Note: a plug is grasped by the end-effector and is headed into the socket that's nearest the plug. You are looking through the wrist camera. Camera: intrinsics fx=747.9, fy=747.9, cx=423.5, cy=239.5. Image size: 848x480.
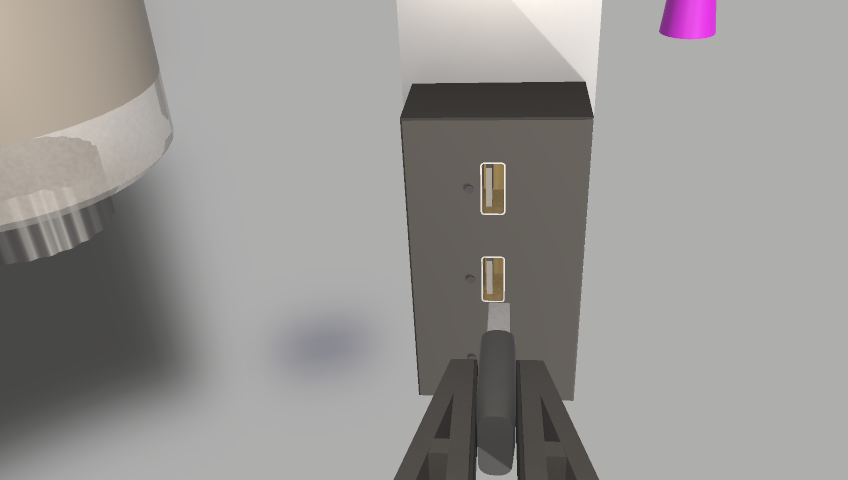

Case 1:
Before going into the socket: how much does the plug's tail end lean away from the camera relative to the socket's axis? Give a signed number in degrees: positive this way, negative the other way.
0
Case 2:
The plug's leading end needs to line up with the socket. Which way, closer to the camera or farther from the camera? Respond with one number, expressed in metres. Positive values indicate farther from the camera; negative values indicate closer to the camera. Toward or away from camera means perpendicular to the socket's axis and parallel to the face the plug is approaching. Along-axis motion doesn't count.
0.0025
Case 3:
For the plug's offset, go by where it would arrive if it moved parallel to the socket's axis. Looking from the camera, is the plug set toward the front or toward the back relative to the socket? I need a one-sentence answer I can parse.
It is set toward the front.
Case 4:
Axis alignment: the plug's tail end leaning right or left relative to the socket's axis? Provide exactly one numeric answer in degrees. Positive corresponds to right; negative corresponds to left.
0
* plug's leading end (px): (499, 325)
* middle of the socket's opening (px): (493, 279)
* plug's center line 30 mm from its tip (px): (495, 426)
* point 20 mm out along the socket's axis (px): (490, 330)
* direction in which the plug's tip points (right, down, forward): [0.11, -0.51, 0.85]
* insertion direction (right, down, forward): [0.11, -0.51, 0.85]
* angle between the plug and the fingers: 3°
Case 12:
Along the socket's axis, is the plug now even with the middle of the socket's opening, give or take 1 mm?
no
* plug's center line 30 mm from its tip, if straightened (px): (495, 426)
